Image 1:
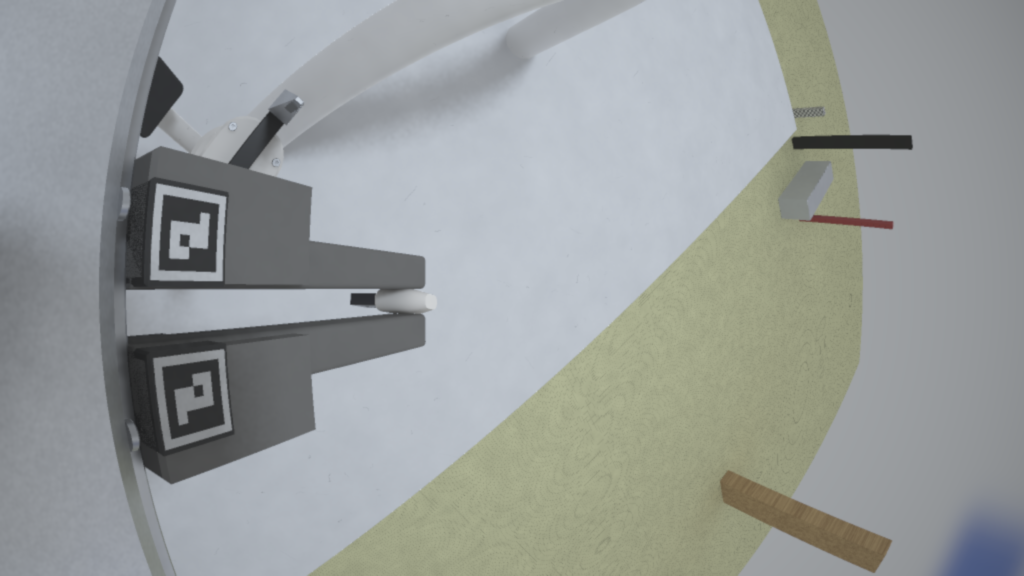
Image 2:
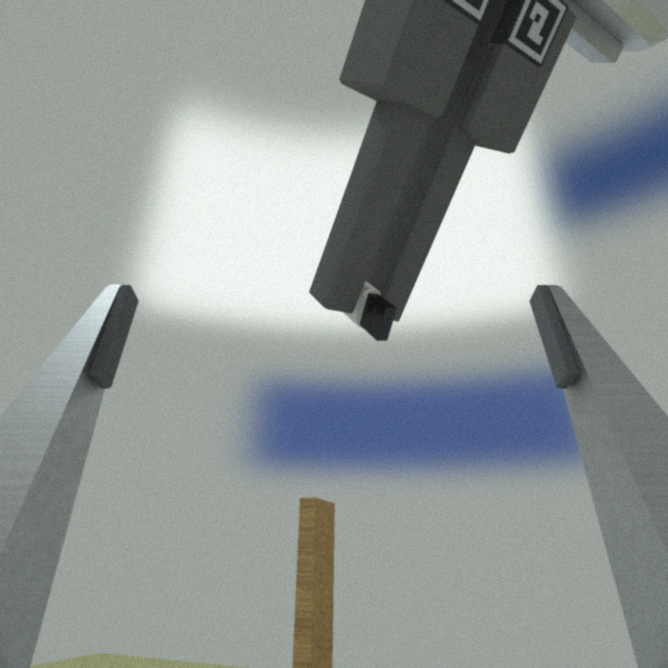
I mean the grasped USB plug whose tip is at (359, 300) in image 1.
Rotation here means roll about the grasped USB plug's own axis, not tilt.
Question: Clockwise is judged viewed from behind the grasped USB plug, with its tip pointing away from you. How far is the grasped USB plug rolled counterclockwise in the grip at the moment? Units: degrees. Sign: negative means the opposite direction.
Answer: -8

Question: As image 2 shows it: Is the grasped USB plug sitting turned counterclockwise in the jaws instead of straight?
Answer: Yes

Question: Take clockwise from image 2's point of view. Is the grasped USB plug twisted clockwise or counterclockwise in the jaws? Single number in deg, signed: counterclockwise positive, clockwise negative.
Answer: +8
